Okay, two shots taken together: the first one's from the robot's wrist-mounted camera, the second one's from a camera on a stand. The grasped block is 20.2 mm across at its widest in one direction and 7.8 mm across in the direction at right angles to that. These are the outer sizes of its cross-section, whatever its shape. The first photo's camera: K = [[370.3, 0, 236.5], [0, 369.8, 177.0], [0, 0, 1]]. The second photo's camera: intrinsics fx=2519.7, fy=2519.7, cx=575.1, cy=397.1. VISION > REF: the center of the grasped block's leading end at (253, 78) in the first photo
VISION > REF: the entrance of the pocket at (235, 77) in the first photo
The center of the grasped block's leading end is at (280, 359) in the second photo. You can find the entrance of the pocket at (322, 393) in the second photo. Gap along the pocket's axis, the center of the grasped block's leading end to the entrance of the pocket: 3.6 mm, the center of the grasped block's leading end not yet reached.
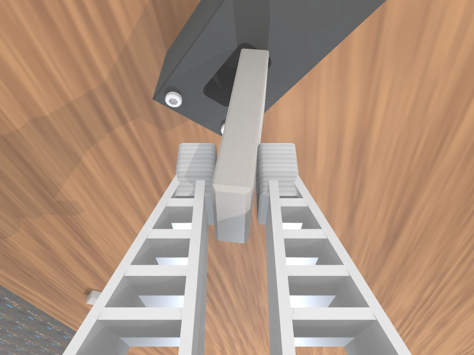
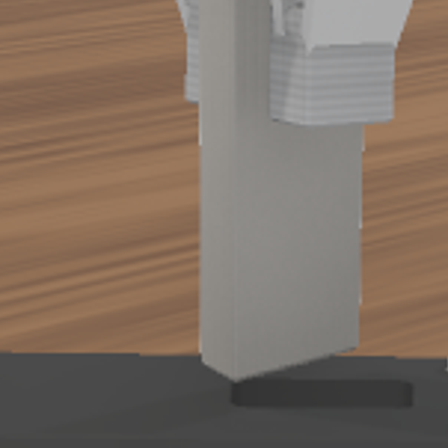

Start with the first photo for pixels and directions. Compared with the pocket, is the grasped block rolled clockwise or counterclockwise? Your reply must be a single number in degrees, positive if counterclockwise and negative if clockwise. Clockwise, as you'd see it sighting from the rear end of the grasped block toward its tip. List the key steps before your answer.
Across its tip, its midline runs from (243, 77) to (264, 79)
Matched to the pocket, that would run from (245, 72) to (262, 84)
So it's rolled about 36° counterclockwise
=> +36

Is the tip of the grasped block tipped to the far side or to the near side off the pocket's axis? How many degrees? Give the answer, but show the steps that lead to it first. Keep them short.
If it were straight, the grasped block would be seen about 37° from end-on
It's seen about 35° from end-on
Its rear end leans 37 - 35 = 2° to the near side, so its tip points to the far side
=> Far side, 2 degrees

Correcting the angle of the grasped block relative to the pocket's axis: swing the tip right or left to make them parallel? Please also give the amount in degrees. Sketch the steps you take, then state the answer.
Tip at (253, 78)
50 mm back along its center line: (231, 215)
If it were straight, that would be at (246, 223)
The difference has a component of 15.3 px left
At about 4.67 px/mm, that's 15.3 / 4.67 = 3.3 mm
Its rear end leans asin(3.3 / 50) = 4° that way, so its tip points right
=> Left, 4 degrees

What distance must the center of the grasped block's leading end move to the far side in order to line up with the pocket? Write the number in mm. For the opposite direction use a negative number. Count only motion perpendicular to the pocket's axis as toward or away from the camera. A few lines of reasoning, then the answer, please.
The first photo: tip at (253, 78), pocket at (235, 77)
The second photo: tip at (280, 359), pocket at (322, 393)
Let g be the gap along the axis, d the offset away from the first photo's camera, and s the offset to the right in the first photo
s ≈ 5.5 mm
In the first photo it looks -0.3 mm out along the axis: 0.61 g + 0.79 d - 0.03 s = -0.3
In the second photo it looks 4.4 mm out along the axis: 0.95 g + 0.18 d + 0.26 s = 4.4
Solving: g = 3.7 mm, d = -3.0 mm
=> +3.0
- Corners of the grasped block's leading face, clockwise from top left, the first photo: (244, 49), (266, 50), (262, 104), (242, 102)
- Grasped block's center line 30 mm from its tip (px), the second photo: (282, 138)
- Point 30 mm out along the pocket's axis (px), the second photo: (326, 167)
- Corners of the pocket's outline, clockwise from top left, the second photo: (230, 378), (413, 380), (417, 408), (228, 407)
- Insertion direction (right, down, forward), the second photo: [-0.05, 0.95, 0.32]
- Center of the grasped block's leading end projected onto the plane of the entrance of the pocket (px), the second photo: (280, 385)
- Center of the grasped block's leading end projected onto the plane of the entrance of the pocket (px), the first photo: (254, 71)

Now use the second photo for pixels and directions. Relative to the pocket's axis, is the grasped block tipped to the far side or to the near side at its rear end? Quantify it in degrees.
Near side, 5 degrees

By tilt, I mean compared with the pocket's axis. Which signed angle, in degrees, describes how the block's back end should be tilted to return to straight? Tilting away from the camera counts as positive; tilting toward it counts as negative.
+5°
